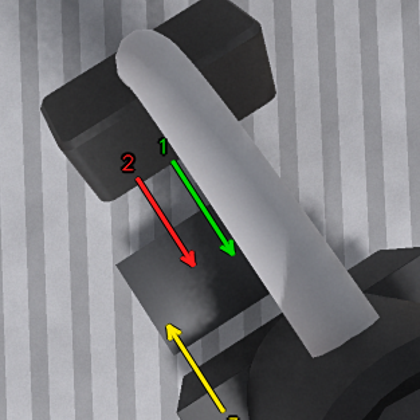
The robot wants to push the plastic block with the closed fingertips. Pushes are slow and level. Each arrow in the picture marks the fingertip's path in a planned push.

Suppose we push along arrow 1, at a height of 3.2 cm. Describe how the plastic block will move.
It slides, and turns clockwise by about 35° (seen from above).
